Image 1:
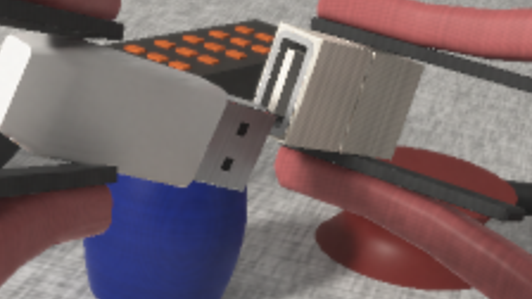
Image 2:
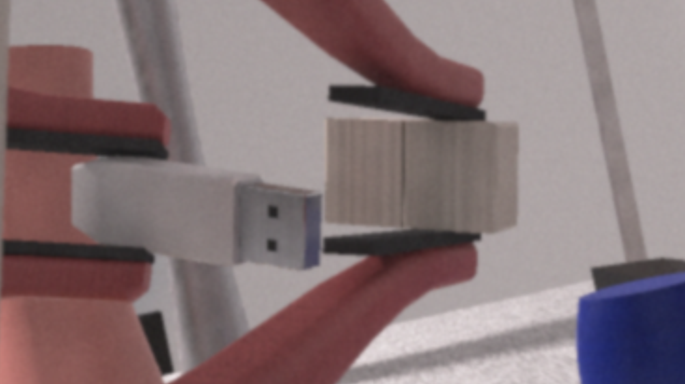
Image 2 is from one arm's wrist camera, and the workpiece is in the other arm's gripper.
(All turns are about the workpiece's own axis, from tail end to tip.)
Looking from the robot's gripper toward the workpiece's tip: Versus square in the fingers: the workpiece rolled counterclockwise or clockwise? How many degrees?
clockwise, 20°
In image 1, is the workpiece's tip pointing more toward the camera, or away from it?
away
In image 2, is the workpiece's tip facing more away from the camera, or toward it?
toward
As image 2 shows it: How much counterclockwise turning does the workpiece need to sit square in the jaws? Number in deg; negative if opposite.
-20
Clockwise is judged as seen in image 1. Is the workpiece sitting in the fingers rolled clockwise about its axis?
yes
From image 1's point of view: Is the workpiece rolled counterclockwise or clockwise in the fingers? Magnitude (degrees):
clockwise, 20°
